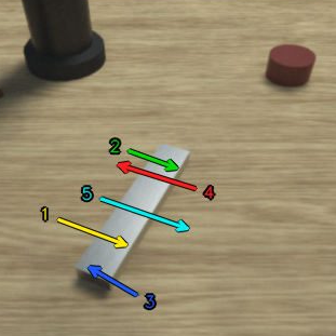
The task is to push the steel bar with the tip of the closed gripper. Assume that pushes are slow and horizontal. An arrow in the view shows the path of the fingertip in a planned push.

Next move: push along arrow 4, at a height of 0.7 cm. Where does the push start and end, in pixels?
From (194, 188) to (119, 164)

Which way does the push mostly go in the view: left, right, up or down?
left

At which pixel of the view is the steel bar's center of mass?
(139, 207)

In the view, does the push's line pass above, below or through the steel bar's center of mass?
Above it

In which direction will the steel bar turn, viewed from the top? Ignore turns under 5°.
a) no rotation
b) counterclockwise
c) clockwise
b
